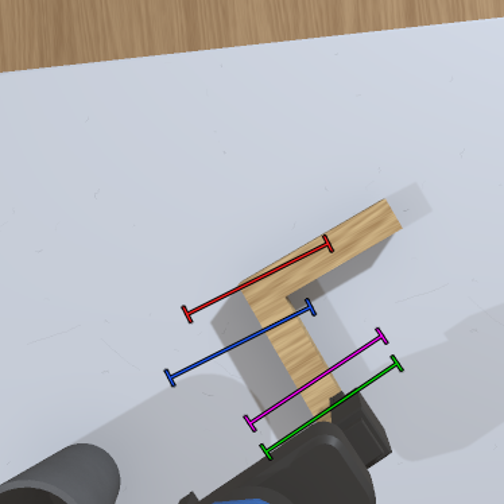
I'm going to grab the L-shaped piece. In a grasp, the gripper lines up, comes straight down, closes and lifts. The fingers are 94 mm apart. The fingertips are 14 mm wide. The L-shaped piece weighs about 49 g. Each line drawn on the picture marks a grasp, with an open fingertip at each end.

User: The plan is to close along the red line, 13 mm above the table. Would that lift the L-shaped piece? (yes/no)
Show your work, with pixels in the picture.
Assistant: Open fingertips: (187, 314) and (328, 243)
Way in: a finger hits the L-shaped piece at (334, 253).
Answer: no
